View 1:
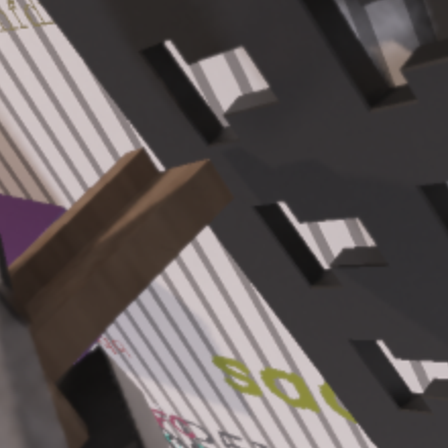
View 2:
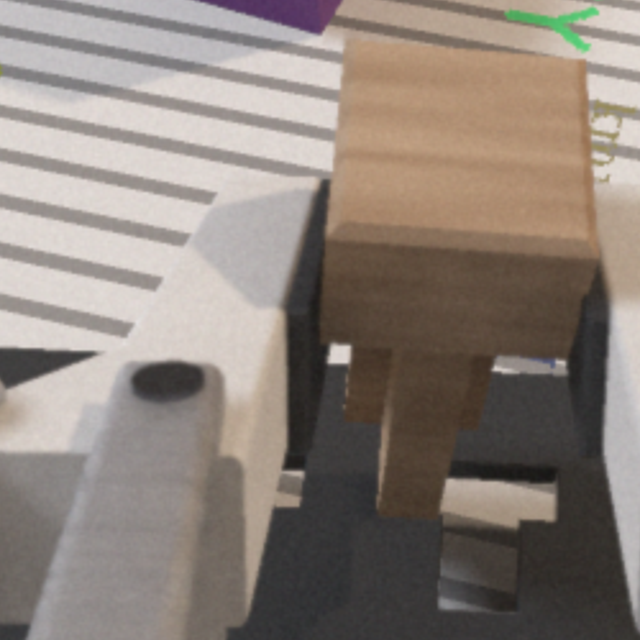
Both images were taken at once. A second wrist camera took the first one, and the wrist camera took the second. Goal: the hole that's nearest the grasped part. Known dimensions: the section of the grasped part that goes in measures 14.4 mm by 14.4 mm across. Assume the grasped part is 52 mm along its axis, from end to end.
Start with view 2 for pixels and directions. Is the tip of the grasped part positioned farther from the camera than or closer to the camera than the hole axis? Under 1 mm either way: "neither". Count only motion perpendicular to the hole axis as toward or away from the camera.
farther

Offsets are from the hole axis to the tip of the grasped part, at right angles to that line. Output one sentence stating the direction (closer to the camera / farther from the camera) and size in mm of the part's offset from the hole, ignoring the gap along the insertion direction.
The part is 5 mm farther from the camera.

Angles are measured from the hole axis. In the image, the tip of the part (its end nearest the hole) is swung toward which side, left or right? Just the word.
left

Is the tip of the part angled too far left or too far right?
Too far left

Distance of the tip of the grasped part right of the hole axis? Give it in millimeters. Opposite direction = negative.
-8

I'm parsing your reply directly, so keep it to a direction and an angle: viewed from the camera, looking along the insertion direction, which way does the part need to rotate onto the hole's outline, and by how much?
clockwise 2°

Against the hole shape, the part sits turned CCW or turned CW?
CCW

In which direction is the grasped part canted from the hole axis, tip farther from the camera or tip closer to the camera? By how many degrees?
1° farther
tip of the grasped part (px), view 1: (186,186)
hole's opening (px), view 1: (214,88)
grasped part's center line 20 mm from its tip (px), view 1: (89,283)
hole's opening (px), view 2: (480,534)
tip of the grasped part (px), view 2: (410,452)
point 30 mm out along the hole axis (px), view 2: (489,388)
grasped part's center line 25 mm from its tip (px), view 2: (432,325)
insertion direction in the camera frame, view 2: [-0.02, 0.68, 0.73]
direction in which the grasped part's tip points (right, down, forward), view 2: [-0.11, 0.67, 0.74]
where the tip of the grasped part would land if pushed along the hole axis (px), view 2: (410,492)
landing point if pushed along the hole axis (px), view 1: (225,140)

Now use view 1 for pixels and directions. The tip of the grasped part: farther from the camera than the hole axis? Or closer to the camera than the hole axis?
farther

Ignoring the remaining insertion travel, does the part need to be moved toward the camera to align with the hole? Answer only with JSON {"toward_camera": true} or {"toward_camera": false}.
{"toward_camera": true}
